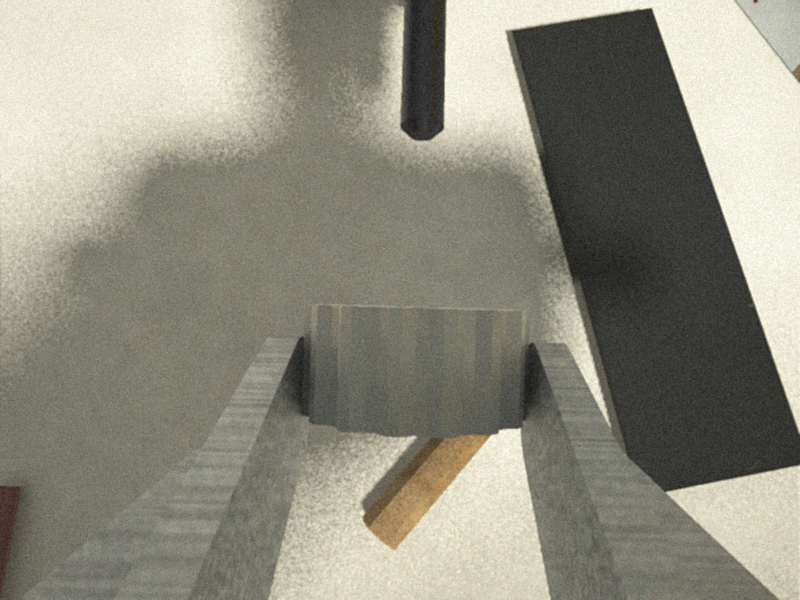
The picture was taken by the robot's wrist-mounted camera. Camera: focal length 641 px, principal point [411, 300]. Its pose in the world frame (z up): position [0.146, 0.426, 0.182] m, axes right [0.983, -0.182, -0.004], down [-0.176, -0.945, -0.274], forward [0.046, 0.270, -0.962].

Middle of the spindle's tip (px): [421, 136]
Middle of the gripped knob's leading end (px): [417, 307]
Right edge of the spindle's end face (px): [434, 136]
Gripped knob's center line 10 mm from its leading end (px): [414, 382]
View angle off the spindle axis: 66°
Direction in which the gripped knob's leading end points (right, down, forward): [0.03, -1.00, 0.00]
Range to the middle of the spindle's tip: 9.4 cm
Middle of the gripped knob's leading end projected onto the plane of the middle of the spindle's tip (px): [421, 129]
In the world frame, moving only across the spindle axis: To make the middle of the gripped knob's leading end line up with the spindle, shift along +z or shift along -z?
-z
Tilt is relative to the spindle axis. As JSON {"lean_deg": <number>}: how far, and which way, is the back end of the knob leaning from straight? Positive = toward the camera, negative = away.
{"lean_deg": -10}
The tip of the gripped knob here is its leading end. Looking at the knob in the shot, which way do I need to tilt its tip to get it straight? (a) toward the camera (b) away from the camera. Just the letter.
b
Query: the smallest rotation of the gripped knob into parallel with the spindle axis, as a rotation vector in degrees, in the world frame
[-9, 2, 0]
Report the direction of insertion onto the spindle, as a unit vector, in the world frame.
[0.21, 0.97, 0.11]
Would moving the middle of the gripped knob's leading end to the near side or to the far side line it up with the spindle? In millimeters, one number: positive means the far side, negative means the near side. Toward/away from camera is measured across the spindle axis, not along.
2
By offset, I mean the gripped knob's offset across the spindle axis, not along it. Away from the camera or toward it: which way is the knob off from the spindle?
toward
